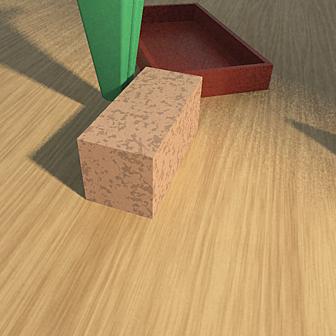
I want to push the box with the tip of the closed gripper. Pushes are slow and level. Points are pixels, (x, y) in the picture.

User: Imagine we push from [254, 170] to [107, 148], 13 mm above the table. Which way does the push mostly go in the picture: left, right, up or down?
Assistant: left

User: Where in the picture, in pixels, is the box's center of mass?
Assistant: [148, 133]

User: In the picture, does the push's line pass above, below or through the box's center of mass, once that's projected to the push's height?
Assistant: Below it

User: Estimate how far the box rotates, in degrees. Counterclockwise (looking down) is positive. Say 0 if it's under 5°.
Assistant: -36
